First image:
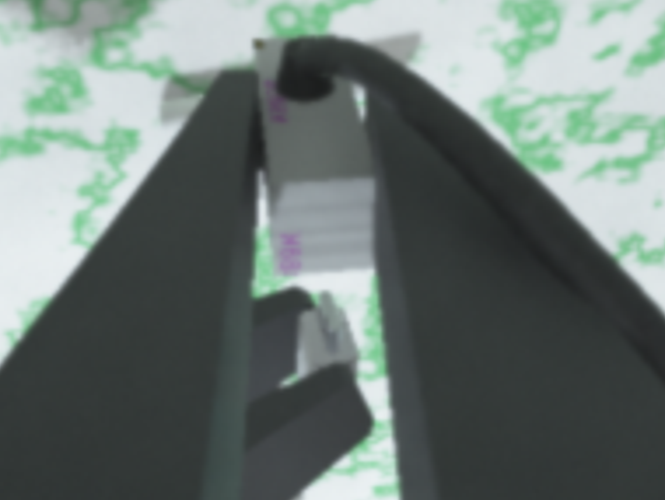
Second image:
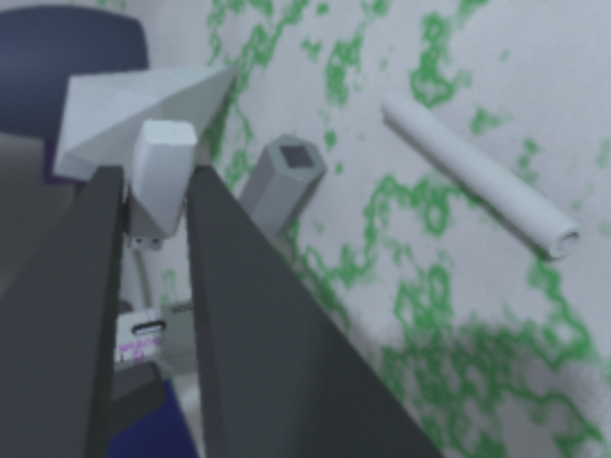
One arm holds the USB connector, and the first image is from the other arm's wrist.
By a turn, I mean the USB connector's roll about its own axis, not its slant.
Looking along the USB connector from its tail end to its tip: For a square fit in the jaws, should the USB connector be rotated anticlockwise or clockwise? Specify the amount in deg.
Clockwise, 6°
